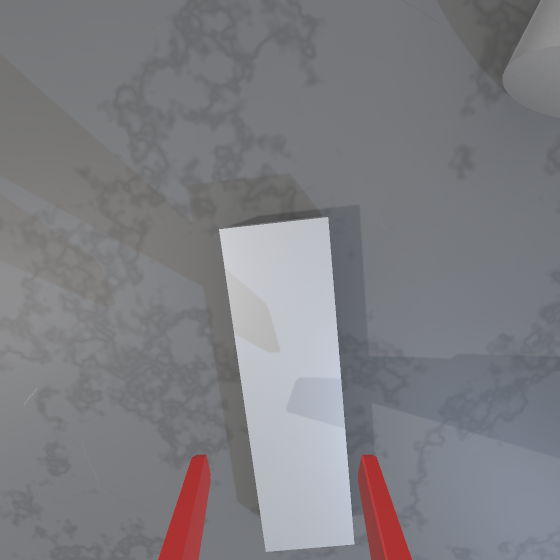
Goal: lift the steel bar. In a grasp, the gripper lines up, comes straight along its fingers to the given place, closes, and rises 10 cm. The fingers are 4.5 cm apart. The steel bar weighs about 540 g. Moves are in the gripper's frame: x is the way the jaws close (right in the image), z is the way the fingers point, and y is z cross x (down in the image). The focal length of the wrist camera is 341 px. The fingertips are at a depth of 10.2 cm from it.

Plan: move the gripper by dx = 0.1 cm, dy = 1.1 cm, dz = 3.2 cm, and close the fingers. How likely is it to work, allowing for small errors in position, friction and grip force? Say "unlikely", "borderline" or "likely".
borderline

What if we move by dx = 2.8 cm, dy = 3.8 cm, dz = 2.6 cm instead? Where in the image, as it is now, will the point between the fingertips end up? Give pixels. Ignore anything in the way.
(351, 453)

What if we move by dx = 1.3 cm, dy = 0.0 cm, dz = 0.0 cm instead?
(326, 464)

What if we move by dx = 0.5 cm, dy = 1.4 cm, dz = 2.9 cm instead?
(295, 410)
